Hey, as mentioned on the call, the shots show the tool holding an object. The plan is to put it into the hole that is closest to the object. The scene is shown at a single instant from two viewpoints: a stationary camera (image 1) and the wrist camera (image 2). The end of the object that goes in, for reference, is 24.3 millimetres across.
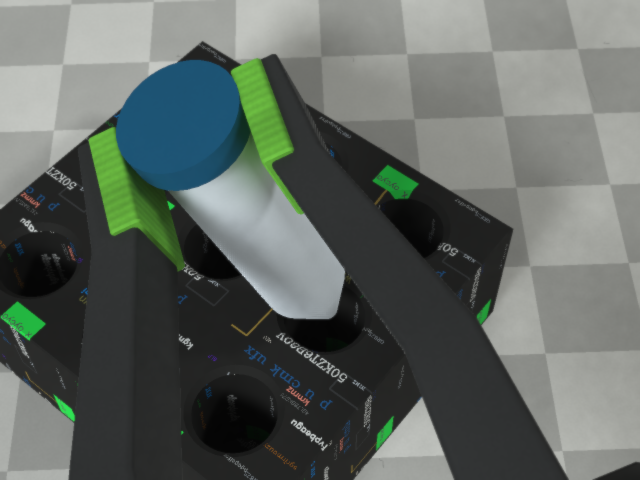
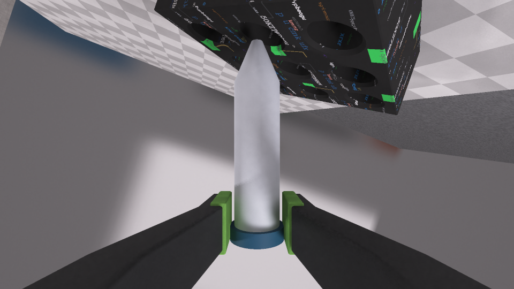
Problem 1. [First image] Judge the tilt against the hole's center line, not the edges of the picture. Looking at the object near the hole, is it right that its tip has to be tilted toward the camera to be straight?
Yes
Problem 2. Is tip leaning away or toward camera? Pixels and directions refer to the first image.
away
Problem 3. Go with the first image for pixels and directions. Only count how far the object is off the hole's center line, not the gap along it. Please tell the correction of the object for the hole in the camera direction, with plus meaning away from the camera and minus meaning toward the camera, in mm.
+0.7 mm
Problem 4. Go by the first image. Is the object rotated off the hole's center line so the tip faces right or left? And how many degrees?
Right, 18°
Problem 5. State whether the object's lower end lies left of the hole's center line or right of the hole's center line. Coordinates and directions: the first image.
Right
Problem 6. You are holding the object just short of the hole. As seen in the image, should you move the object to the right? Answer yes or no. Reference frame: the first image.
No
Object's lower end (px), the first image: x=327, y=309
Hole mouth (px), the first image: x=324, y=312
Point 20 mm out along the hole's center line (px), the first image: x=324, y=276
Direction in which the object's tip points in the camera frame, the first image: [0.31, 0.45, 0.84]
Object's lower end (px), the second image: x=256, y=41
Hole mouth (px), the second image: x=260, y=37
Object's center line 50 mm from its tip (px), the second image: x=256, y=134
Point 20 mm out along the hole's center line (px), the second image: x=248, y=72
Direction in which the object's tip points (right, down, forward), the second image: [0.00, -1.00, 0.00]
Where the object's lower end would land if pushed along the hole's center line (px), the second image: x=258, y=36
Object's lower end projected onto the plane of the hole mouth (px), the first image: x=327, y=314
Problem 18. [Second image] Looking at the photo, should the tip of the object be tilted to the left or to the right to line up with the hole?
To the right.
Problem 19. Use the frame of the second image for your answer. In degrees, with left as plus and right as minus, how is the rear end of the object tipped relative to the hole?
-19°
